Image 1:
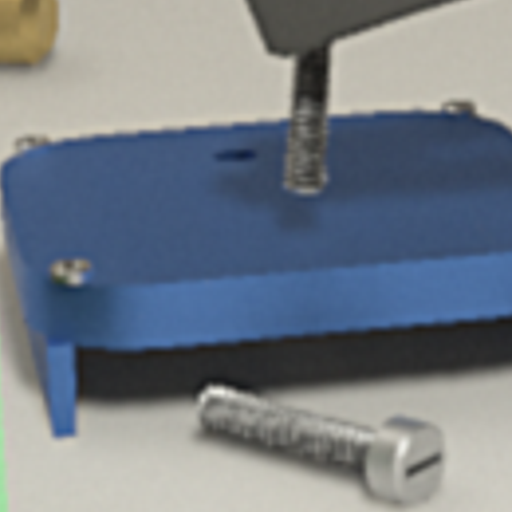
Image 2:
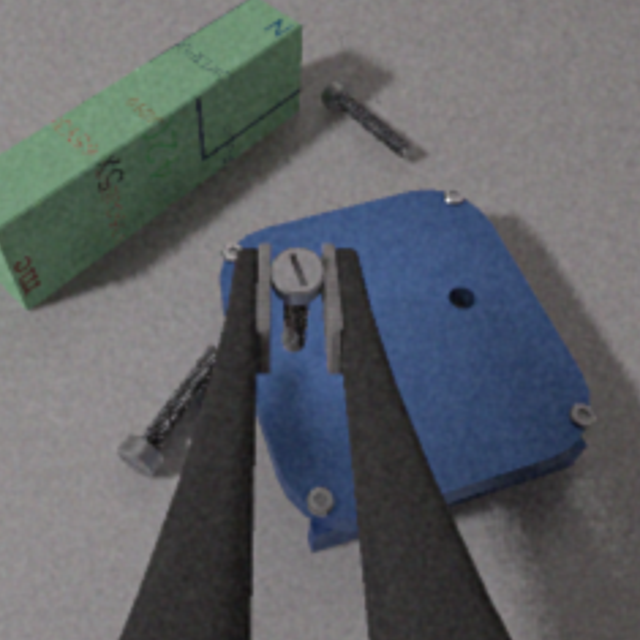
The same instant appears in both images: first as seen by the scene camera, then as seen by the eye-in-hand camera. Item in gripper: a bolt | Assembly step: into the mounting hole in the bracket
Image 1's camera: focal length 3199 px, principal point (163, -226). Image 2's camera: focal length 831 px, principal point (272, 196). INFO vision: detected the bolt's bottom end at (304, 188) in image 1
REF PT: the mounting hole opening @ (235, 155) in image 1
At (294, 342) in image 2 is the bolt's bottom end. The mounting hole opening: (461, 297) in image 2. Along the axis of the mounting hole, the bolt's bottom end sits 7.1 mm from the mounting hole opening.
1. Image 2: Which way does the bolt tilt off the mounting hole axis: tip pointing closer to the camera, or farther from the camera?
Farther
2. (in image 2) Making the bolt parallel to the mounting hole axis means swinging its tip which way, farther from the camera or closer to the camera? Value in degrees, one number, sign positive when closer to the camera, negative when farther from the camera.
6
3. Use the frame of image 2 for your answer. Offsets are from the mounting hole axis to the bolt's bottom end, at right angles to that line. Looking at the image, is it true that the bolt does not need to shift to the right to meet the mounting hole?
No
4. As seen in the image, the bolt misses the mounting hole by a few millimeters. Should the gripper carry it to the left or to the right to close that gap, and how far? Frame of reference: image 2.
To the right, 33 mm
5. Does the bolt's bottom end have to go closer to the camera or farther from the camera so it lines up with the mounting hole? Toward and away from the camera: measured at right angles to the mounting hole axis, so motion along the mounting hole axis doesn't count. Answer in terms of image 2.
Farther
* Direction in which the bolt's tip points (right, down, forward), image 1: [-0.05, 0.98, 0.19]
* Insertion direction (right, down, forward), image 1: [0.05, 0.99, 0.16]
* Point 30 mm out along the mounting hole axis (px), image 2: (489, 216)
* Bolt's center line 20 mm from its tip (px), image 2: (296, 299)
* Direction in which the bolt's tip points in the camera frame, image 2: [0.00, 0.54, 0.84]
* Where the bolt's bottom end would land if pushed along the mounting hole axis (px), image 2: (293, 358)
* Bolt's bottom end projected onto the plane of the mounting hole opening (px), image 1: (306, 244)
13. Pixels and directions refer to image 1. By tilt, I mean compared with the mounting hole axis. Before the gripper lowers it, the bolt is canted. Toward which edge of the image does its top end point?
Right
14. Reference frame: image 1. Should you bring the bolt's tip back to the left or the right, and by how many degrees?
The right, 6°
